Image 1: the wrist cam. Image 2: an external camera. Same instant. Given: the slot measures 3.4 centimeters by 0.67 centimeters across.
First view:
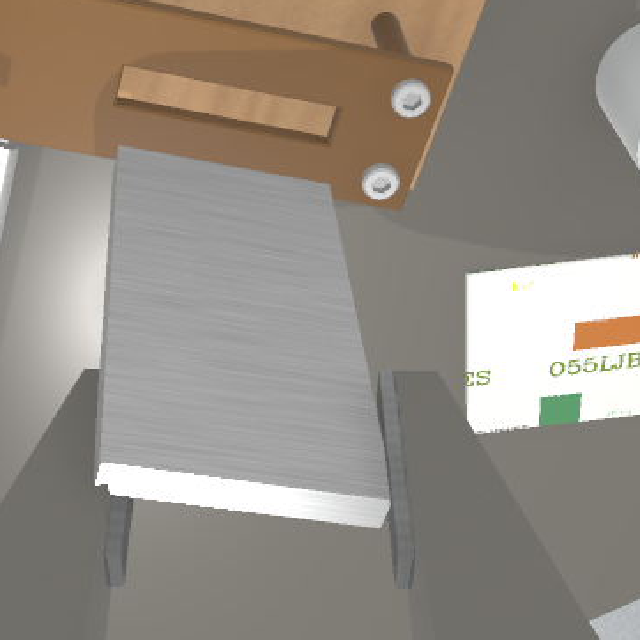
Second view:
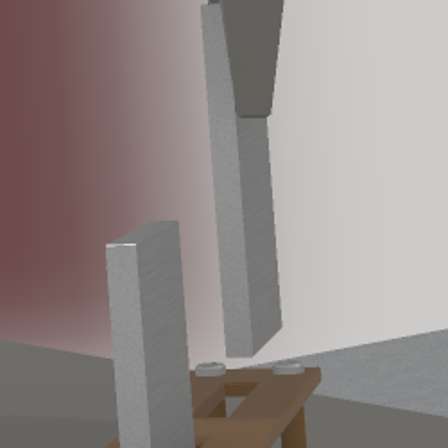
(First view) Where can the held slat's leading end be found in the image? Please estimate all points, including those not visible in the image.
(222, 177)
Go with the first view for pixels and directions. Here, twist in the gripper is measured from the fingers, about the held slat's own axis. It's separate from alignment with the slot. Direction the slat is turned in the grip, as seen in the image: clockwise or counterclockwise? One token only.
clockwise
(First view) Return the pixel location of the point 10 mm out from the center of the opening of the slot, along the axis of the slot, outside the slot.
(232, 140)
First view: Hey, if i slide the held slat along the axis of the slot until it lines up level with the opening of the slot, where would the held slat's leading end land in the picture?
(219, 142)
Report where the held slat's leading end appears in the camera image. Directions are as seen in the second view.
(255, 342)
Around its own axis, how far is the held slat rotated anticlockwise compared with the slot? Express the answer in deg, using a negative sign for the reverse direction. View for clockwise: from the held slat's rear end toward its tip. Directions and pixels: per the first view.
0
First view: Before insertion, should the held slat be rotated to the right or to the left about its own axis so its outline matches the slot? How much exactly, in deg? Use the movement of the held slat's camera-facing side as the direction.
0 degrees
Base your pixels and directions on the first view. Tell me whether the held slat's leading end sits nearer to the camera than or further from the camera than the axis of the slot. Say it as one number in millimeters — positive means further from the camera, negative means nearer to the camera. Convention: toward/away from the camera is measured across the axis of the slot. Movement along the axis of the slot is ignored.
6
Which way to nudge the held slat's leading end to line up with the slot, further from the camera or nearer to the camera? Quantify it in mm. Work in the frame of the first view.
6 mm nearer
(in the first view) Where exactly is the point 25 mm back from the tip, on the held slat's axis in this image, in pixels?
(229, 279)
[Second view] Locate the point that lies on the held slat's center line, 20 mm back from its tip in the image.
(247, 234)
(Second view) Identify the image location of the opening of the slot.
(225, 399)
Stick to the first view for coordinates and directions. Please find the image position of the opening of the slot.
(229, 107)
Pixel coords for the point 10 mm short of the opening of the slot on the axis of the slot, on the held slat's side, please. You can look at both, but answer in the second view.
(221, 345)
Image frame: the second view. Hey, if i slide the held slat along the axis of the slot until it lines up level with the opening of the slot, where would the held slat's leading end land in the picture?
(259, 398)
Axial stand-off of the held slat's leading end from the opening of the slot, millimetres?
10 mm
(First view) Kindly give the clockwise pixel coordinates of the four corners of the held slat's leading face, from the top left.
(118, 144), (329, 183), (320, 209), (112, 172)
